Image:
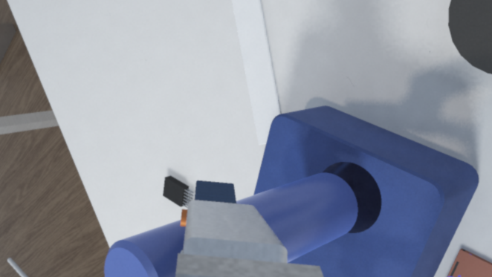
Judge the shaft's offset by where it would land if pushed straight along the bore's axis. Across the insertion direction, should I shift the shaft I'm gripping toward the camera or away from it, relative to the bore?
I should shift it toward the camera.
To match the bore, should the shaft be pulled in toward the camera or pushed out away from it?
Pulled in
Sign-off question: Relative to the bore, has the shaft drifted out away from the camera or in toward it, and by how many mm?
Out away from the camera, 5.6 mm
